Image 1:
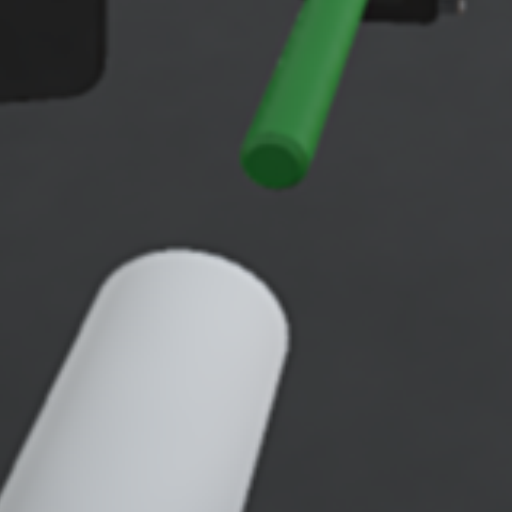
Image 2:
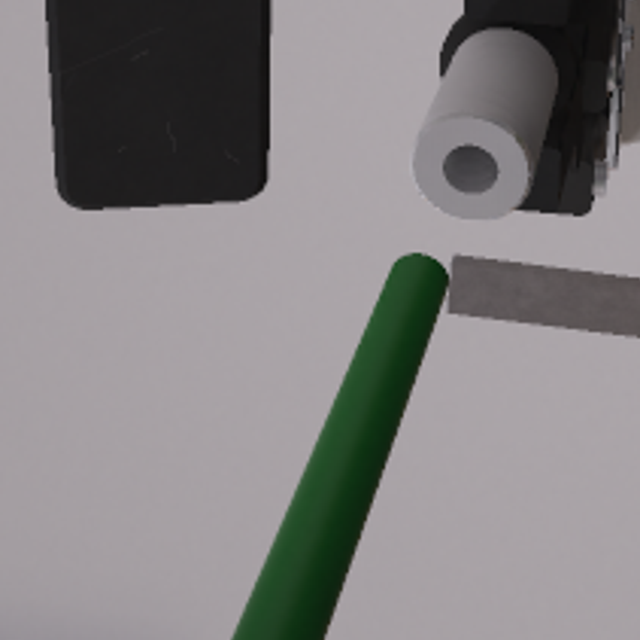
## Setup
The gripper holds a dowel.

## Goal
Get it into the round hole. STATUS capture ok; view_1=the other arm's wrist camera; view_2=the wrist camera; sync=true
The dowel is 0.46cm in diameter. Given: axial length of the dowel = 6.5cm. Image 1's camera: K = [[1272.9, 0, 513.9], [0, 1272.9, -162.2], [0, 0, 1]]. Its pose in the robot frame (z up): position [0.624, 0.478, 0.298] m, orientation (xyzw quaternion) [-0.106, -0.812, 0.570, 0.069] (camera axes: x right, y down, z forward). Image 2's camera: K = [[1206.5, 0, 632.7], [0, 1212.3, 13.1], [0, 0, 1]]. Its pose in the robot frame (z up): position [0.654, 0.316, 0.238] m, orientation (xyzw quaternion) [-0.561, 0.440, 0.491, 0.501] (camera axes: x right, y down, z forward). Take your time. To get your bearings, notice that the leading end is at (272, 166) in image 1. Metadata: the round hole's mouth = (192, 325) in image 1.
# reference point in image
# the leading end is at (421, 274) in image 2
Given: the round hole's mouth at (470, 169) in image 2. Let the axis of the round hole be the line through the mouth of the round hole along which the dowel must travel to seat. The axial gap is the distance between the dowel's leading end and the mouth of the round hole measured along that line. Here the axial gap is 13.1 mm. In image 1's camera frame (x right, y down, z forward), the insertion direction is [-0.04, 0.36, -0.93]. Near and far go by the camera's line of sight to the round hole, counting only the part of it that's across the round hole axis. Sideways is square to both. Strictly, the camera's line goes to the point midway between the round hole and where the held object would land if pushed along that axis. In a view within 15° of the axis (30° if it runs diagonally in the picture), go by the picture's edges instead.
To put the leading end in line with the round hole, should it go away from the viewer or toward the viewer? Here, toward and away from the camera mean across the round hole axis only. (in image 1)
away
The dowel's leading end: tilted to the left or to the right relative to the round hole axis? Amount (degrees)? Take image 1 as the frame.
left, 1.0°
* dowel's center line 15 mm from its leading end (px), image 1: (319, 44)
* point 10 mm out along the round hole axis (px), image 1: (235, 211)
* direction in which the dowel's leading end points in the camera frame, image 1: [-0.06, 0.38, -0.92]
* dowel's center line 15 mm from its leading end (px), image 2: (367, 413)
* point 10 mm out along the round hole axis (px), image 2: (447, 234)
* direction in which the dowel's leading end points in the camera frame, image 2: [0.08, -0.40, 0.91]
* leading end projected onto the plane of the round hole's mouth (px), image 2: (454, 185)
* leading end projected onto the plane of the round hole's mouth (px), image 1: (222, 307)
